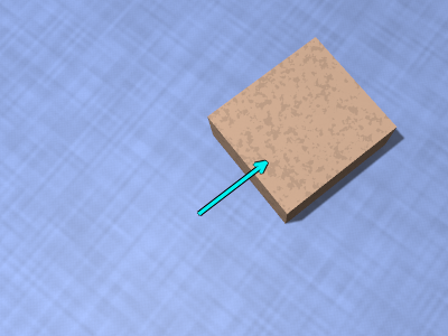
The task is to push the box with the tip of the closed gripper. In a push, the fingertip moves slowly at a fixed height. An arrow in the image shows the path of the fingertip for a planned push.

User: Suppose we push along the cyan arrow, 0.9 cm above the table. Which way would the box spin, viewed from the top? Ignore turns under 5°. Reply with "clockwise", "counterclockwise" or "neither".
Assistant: neither
